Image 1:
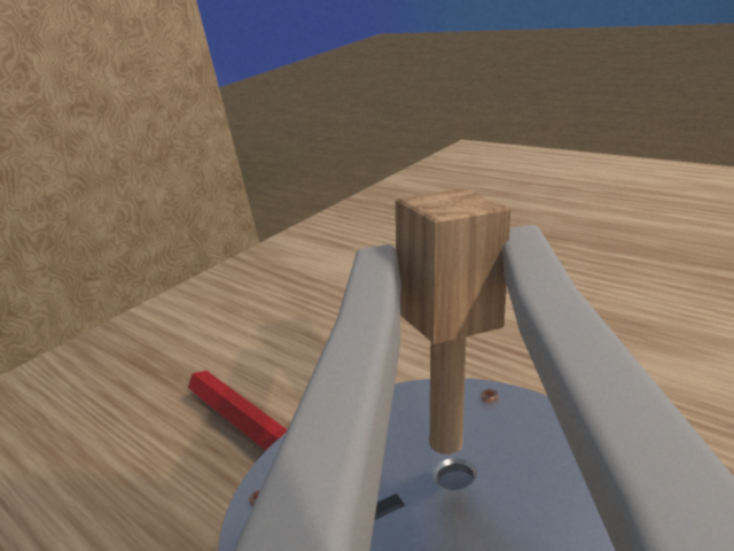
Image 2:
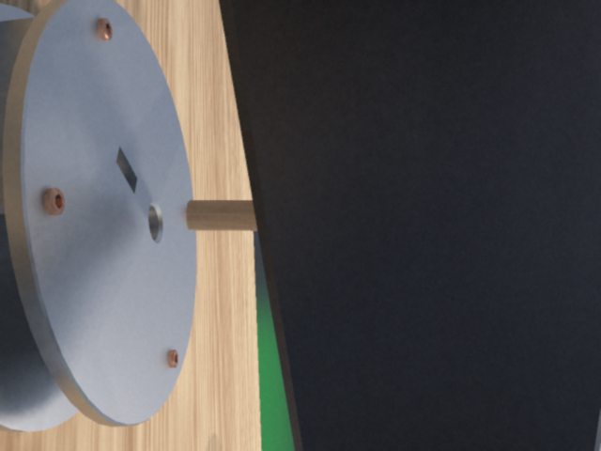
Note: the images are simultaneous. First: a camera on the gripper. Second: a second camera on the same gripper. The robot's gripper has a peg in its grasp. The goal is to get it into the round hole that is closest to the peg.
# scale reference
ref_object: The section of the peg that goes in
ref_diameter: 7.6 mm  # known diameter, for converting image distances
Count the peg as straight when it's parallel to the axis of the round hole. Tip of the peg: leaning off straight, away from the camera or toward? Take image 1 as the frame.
Toward

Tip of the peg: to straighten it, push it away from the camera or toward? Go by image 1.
Away

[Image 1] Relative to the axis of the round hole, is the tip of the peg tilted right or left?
left

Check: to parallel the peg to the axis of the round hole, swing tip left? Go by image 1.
no
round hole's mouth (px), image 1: (454, 473)
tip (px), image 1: (445, 445)
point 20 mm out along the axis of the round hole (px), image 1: (444, 405)
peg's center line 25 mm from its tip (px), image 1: (448, 349)
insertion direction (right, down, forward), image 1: [0.17, 0.88, 0.44]
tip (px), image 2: (188, 215)
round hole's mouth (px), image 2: (155, 222)
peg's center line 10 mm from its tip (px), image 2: (228, 215)
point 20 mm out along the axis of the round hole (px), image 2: (234, 215)
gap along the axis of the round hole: 8.5 mm
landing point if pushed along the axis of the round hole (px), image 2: (155, 218)
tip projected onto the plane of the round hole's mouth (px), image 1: (450, 473)
